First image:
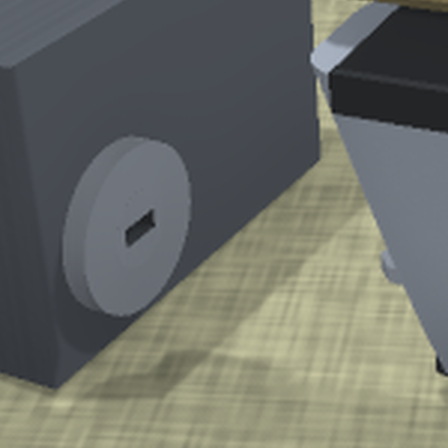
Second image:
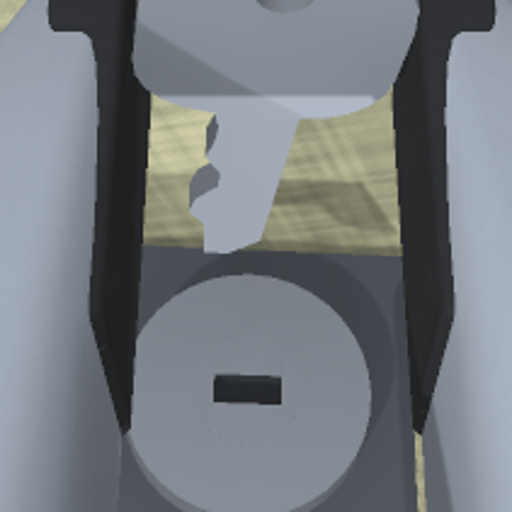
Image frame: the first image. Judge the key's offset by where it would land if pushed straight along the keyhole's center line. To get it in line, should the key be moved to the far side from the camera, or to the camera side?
To the camera side, 2.5 mm.

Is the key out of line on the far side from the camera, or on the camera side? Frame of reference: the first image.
On the far side from the camera, 2.5 mm.

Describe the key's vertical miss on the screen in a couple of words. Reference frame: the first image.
Too far up
